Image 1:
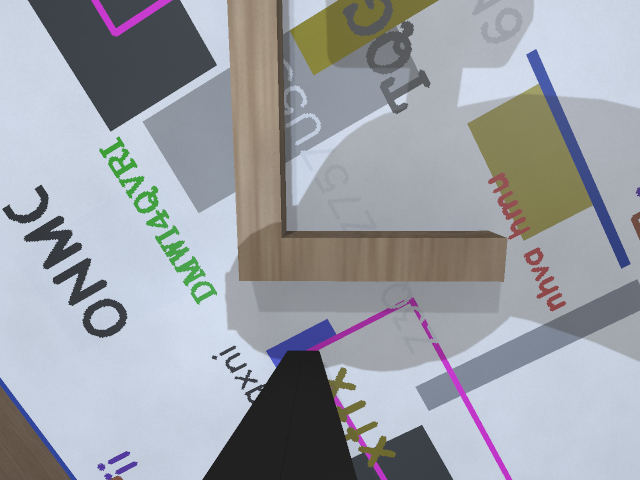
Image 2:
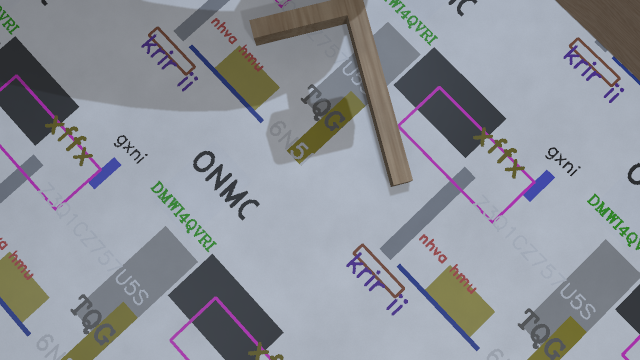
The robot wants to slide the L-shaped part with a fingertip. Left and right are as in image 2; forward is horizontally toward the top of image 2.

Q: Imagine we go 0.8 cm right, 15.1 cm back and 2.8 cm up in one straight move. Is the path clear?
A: No.
